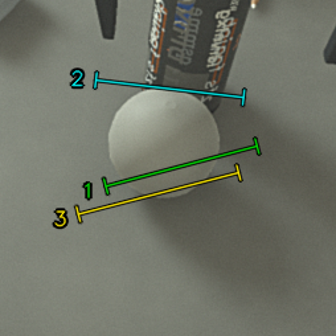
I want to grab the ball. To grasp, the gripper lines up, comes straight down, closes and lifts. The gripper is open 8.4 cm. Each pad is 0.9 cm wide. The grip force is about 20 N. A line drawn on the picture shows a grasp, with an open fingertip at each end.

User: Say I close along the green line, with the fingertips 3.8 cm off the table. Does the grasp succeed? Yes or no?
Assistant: No
